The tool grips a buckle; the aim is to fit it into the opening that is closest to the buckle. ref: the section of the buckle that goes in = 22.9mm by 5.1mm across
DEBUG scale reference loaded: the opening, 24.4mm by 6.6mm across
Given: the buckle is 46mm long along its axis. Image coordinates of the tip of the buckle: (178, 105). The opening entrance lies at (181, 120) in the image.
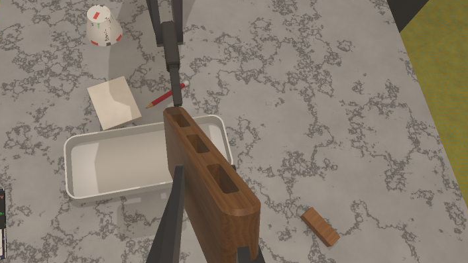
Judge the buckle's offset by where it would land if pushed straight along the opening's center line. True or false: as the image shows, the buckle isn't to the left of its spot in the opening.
False
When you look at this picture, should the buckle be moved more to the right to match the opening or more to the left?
right
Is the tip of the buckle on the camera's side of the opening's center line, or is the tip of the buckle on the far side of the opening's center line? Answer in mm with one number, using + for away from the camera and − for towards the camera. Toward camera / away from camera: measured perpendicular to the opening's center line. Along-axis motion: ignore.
2
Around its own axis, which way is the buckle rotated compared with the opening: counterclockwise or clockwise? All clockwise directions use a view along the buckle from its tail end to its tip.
clockwise
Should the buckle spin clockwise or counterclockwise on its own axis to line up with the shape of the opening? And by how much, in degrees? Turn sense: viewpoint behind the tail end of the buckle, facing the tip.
counterclockwise, 9 degrees
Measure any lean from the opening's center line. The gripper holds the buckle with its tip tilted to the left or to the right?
The tip is tilted to the right.
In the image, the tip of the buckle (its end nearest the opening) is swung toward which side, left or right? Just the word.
right
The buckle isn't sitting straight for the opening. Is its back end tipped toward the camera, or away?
Away
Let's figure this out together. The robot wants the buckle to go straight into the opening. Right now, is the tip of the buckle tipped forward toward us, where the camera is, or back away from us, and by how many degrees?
Forward toward us, 21 degrees.
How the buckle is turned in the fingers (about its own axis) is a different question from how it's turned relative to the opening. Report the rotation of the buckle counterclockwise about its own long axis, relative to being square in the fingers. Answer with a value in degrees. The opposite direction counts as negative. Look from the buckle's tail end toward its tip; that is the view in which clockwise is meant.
0
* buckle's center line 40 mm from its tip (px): (169, 38)
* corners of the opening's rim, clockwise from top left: (172, 114), (181, 113), (191, 126), (180, 127)
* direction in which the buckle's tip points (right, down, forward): [0.12, 0.99, 0.09]
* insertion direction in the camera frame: [0.03, 0.90, 0.44]
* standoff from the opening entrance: 9 mm
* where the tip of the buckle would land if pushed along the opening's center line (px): (179, 119)
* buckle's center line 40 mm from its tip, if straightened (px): (173, 35)
